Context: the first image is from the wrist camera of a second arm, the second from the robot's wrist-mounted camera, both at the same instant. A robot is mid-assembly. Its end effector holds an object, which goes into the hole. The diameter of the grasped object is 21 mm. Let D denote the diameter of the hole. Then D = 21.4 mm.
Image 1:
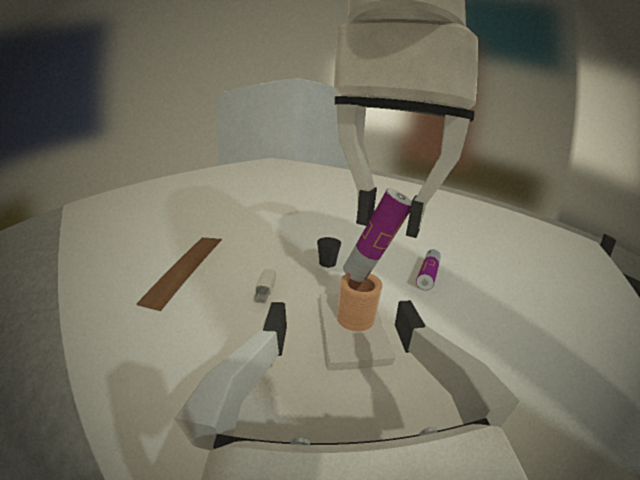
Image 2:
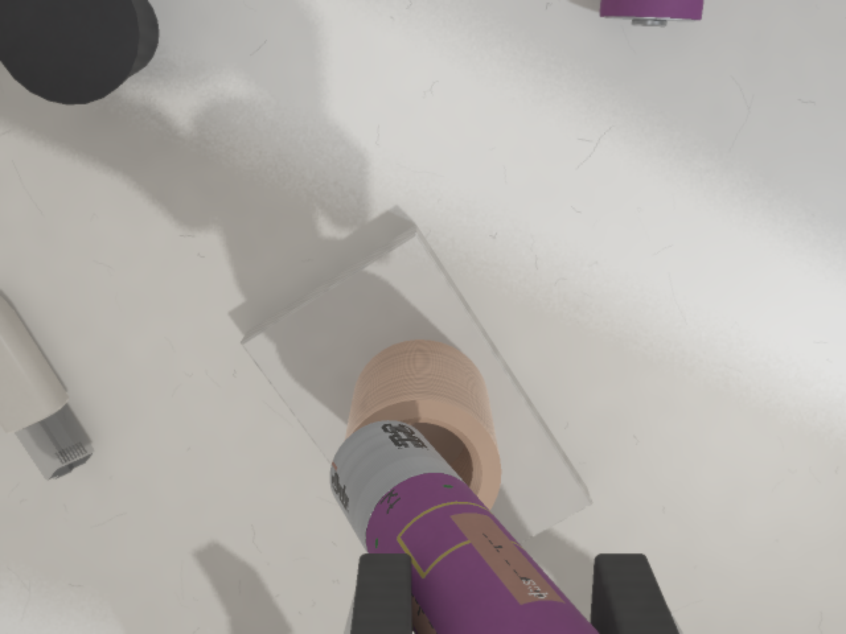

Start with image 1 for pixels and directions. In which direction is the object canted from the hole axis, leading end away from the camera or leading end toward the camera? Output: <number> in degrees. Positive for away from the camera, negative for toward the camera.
6
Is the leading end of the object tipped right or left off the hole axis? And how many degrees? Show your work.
Leading end at [355, 272]
50 mm back along its center line: [386, 221]
If it were straight, that would be at [362, 211]
The difference has a component of 24.6 px right
At about 1.45 px/mm, that's 24.6 / 1.45 = 17.0 mm
Its back end leans asin(17.0 / 50) = 20° that way, so its leading end points left
Answer: 20 deg left
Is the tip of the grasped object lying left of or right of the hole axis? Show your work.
Leading end at [355, 272], hole at [361, 282]
Gap along the axis ≈ 4.8 mm
Pushed straight in, it lands at [354, 277]
Its miss has a component of 8.2 px left
Scale that way ≈ 1.28 px/mm
Offset = 8.2 / 1.28 = 6.4 mm
Answer: left
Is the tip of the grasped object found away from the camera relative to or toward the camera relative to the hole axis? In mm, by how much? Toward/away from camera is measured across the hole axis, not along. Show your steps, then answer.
Image 1: leading end at [355, 272], hole at [361, 282]
Image 2: leading end at [381, 469], hole at [420, 474]
Let g be the gap along the axis, d the offset away from image 1's camera, and s the offset to the right in image 1
s ≈ -6.4 mm
In image 1 it looks 7.0 mm out along the axis: 0.83 g + 0.55 d + 0.01 s = 7.0
In image 2 it looks -1.0 mm out along the axis: 0.46 g - 0.85 d - 0.25 s = -1.0
Solving: g = 4.8 mm, d = 5.6 mm
Answer: 5.6 mm away
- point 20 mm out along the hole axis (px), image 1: [365, 259]
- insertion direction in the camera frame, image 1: [-0.05, 0.90, 0.43]
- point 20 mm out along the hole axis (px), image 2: [420, 525]
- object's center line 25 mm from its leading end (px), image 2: [427, 532]
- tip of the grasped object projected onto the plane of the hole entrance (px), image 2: [382, 458]
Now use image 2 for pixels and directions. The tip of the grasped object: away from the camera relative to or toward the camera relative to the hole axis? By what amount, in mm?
3.3 mm toward
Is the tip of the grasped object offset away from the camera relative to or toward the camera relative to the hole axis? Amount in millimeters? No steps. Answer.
3.3 mm toward
